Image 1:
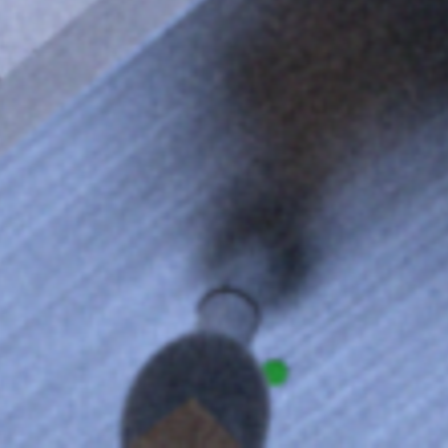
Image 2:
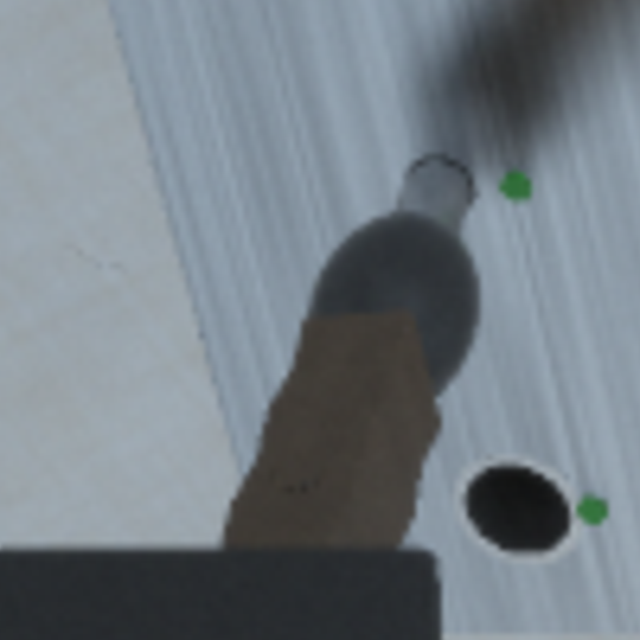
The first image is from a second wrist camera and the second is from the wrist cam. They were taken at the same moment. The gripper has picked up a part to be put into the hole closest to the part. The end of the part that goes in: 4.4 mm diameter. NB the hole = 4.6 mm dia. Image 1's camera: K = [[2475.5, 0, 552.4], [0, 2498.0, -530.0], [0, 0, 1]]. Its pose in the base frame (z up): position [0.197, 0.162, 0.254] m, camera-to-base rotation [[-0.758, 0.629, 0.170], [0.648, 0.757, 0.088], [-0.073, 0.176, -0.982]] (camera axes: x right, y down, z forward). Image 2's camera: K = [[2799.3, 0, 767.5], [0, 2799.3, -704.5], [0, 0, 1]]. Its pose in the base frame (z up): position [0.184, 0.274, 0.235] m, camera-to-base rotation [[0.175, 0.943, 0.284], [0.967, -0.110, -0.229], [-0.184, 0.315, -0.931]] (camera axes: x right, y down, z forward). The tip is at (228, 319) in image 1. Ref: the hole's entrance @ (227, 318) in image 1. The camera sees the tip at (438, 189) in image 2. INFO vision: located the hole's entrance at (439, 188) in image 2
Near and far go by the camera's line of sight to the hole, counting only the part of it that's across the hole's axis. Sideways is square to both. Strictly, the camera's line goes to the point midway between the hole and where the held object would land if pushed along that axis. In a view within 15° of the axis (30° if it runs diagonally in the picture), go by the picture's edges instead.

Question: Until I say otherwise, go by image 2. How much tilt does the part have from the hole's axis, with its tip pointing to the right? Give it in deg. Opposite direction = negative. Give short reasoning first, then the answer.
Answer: Tip at (438, 189)
20 mm back along its center line: (356, 419)
If it were straight, that would be at (332, 409)
The difference has a component of 26.6 px to the right
At about 18.05 px/mm, that's 26.6 / 18.05 = 1.5 mm
Its rear end leans asin(1.5 / 20) = 4° that way, so its tip points to the left
Final answer: -4
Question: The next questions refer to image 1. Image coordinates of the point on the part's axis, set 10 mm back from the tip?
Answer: (200, 406)
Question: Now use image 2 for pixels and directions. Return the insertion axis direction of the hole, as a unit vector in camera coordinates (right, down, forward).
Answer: [0.18, -0.31, 0.93]
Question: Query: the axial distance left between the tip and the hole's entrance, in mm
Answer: 0.3
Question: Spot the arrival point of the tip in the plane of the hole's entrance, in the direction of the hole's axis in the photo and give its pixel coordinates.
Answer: (439, 186)
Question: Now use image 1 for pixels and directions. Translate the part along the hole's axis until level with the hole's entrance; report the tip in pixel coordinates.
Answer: (228, 317)
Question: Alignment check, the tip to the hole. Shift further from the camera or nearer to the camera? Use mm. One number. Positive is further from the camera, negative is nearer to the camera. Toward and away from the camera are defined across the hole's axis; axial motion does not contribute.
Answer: 0.1
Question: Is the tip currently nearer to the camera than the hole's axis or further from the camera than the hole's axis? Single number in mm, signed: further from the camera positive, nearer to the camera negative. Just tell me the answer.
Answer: -0.1
